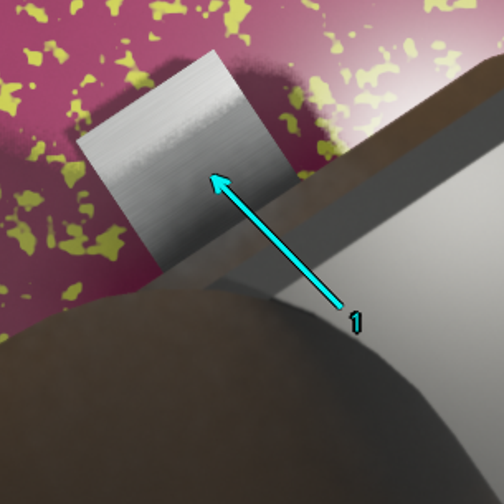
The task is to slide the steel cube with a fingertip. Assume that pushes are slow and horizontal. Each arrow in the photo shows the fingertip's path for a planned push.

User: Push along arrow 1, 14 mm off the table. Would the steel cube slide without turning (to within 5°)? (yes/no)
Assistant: yes
